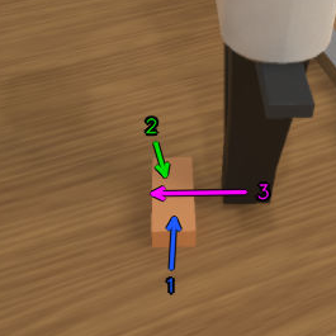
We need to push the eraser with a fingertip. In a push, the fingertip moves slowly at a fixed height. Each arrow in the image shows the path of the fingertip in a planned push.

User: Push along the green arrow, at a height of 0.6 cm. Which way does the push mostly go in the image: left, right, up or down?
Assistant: down

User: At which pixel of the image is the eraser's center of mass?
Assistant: (173, 200)

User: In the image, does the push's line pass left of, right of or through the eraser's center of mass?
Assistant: Through it

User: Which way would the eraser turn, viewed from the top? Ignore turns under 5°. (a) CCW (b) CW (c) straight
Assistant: c
